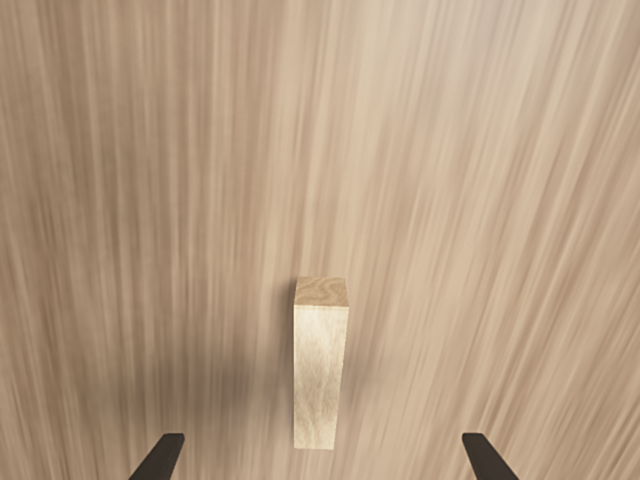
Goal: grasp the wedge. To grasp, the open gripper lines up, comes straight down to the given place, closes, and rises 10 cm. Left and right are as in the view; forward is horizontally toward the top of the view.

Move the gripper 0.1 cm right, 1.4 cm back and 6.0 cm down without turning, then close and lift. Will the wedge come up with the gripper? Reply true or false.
true

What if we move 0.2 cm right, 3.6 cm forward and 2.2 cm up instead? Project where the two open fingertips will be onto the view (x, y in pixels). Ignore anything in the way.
[142, 404] and [523, 404]
